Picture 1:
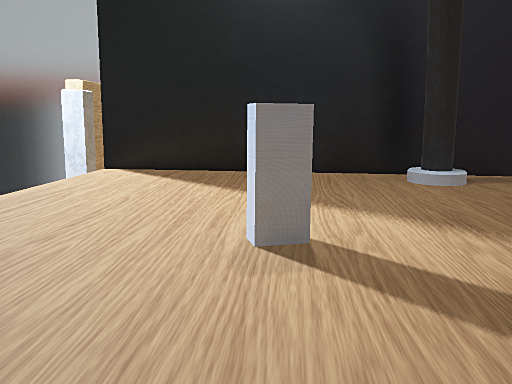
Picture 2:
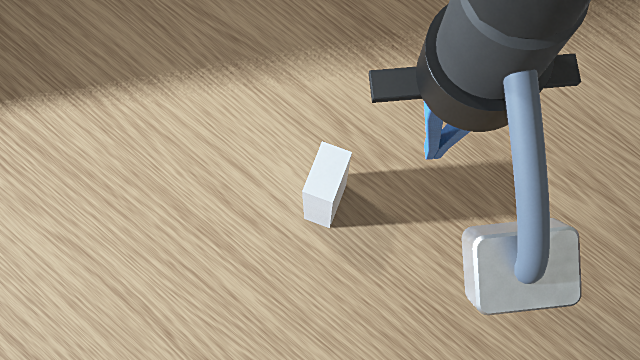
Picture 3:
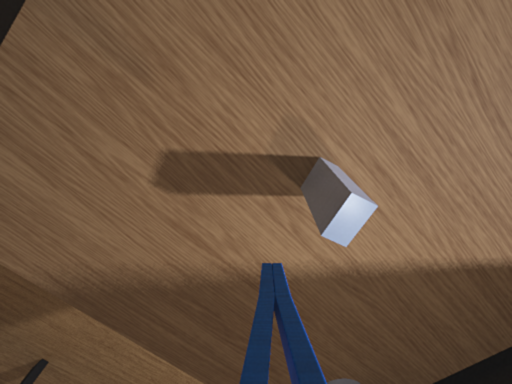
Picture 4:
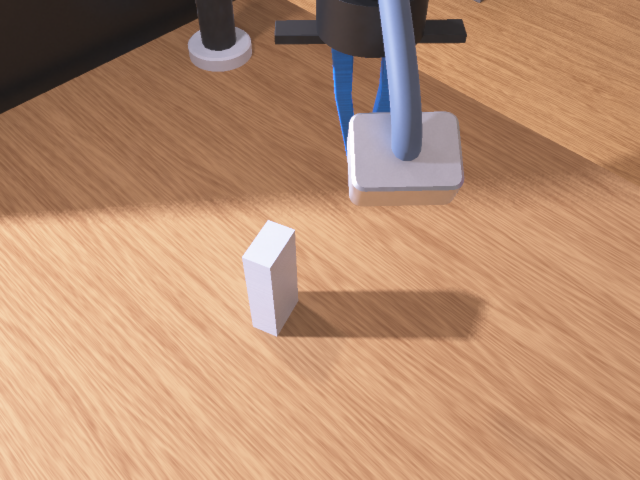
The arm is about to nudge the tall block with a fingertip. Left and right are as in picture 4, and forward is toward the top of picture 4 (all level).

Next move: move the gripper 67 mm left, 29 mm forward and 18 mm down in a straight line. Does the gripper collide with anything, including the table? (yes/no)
no
